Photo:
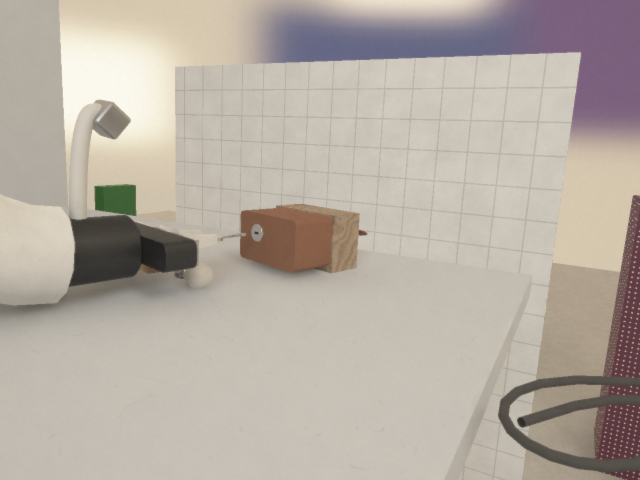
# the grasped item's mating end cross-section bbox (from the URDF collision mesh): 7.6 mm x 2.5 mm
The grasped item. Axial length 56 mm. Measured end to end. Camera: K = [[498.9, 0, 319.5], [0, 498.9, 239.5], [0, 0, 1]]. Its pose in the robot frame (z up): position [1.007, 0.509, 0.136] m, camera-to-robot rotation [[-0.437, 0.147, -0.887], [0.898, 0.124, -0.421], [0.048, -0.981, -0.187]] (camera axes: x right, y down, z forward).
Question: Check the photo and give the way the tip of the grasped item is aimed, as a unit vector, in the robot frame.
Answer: [-0.95, 0.32, 0.00]

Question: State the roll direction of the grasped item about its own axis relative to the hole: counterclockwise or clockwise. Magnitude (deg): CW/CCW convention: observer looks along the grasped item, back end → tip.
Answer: Unclear from this view: probably between 40 degrees clockwise and 15 degrees counterclockwise. I'd look again from closer, or from another side.

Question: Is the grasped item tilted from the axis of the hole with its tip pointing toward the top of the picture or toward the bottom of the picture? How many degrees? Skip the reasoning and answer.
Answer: 0 degrees

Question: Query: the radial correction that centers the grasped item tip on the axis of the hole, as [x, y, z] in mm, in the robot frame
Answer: [0.0, 0.0, 0.0]

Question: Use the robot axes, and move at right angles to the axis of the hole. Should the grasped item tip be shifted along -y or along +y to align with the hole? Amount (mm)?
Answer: 0 mm
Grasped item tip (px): (245, 234)
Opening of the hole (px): (256, 232)
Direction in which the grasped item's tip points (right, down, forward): [0.70, -0.10, 0.71]
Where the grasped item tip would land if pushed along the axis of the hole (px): (256, 232)
